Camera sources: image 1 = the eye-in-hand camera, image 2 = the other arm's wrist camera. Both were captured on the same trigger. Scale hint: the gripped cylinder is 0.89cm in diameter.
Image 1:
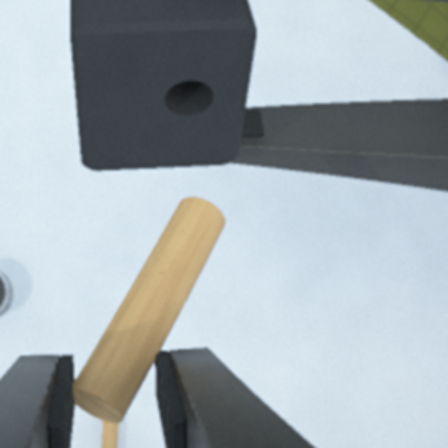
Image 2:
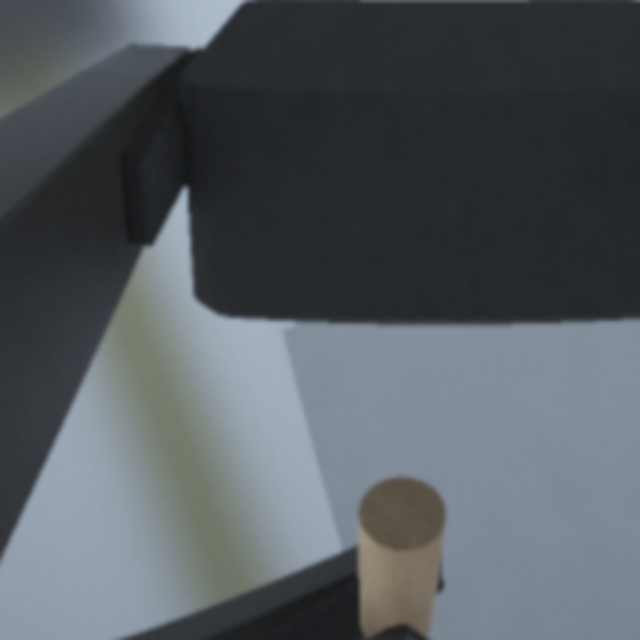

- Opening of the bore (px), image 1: (189, 98)
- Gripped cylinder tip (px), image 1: (201, 215)
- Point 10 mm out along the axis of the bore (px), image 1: (195, 135)
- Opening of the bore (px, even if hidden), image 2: (421, 269)
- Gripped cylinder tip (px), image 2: (402, 513)
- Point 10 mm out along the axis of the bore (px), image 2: (422, 359)
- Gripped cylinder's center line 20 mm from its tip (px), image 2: (398, 575)
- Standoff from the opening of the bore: 30.3 mm
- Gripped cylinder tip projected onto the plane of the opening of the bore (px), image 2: (398, 263)
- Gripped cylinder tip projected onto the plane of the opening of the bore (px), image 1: (183, 91)
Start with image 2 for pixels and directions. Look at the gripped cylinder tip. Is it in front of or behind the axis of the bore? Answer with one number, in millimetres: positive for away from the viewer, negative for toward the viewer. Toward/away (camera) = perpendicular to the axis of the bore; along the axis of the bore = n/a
1.4
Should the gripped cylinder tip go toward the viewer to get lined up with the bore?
Yes
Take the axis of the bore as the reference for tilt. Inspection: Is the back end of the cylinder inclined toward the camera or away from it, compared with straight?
The back end is inclined 29° away from the camera.
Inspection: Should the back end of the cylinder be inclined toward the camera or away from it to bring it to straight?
The back end should be inclined 29° toward the camera.
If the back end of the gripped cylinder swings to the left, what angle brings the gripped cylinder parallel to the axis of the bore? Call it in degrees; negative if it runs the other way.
-2
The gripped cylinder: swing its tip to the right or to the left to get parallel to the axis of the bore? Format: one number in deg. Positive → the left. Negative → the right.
2
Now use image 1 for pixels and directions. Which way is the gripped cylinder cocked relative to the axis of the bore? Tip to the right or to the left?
Right
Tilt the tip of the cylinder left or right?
Left
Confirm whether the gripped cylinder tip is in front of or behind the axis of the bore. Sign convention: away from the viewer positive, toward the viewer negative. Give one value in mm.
-2.3
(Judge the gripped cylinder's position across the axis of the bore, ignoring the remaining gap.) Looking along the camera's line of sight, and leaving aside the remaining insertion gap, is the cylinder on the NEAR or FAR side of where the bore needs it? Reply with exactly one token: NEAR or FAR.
NEAR
